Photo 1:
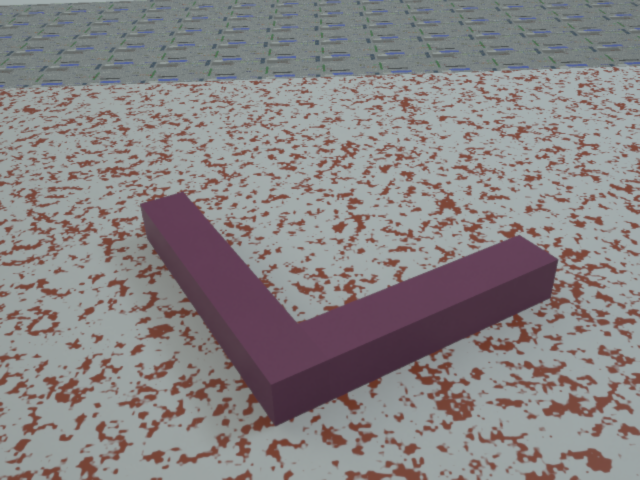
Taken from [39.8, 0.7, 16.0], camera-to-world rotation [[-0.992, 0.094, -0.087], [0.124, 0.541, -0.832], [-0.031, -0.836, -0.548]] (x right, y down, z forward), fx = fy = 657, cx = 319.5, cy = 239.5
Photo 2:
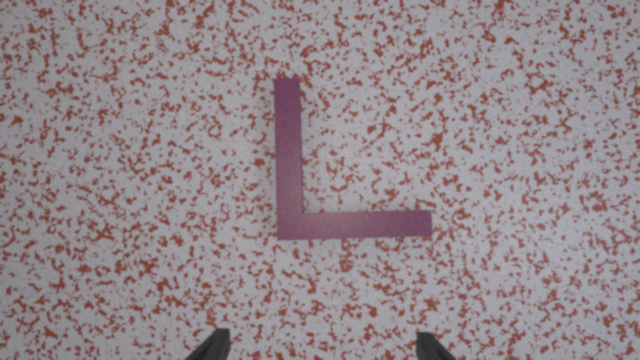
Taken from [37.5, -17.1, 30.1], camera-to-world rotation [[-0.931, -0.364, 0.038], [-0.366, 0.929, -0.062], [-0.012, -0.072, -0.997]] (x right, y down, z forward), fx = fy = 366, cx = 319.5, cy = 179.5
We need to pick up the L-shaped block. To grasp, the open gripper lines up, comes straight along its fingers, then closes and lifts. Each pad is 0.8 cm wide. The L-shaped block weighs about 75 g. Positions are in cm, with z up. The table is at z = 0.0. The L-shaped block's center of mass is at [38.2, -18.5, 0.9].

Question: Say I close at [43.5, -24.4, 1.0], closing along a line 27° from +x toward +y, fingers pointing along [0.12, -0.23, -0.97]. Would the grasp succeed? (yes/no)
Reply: yes

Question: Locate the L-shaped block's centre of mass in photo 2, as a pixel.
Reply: [322, 187]
